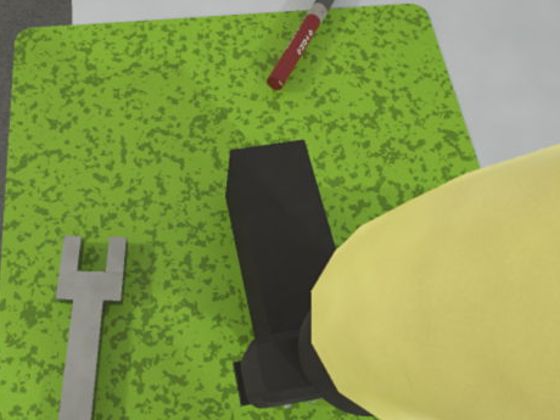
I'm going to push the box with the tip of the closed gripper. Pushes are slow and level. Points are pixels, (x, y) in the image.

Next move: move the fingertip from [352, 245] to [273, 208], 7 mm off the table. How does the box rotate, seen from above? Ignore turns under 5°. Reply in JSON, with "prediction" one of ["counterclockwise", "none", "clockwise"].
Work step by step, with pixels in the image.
In the image, it goes mostly left.
The center of mass is at [282, 253]. Projected to the push's height, it's at [276, 267].
The push's line passes above the center of mass.
Pushing left, above the center of mass, turns it counterclockwise.
Answer: {"prediction": "counterclockwise"}
